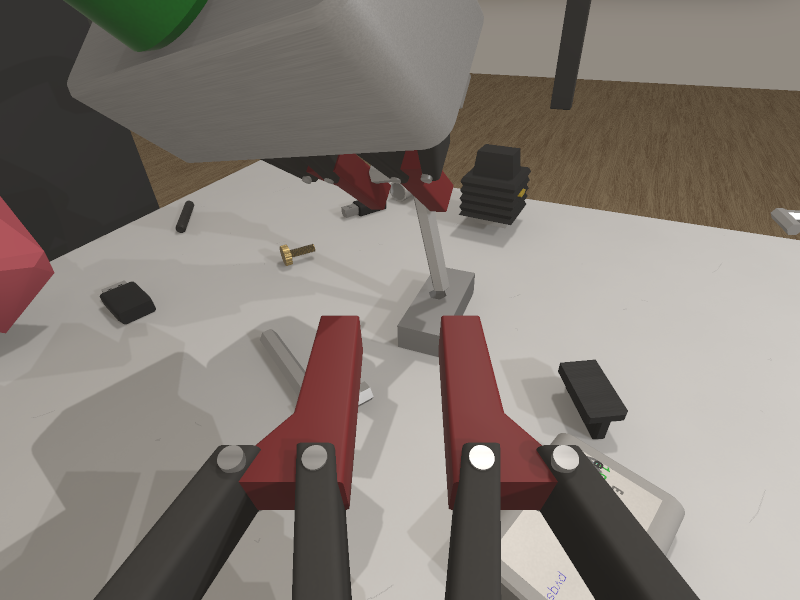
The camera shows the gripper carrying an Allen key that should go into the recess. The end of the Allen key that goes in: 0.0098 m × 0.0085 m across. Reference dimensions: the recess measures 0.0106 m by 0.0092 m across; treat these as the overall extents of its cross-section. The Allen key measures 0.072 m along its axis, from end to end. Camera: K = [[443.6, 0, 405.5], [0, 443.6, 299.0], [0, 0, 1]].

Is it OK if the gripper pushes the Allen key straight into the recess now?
Not yet. Swing the Allen key's rear end 11° right and 3° towards the camera, pivoting on its lower end. Shift the Allen key 2.0 mm left and 3.1 mm away from the camera. Then slide it straight in.
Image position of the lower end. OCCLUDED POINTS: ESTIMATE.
[441, 287]
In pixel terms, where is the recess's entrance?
[437, 294]
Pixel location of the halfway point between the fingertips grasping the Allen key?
[409, 197]
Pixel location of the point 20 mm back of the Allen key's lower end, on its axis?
[434, 256]
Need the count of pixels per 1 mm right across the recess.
1.8
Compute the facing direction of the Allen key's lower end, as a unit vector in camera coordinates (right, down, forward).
[0.22, 0.83, 0.52]
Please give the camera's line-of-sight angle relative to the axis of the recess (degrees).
54
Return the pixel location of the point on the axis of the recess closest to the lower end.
[437, 284]
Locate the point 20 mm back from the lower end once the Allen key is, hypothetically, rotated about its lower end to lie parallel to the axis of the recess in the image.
[442, 256]
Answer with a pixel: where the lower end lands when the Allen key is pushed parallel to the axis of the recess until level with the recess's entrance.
[441, 297]
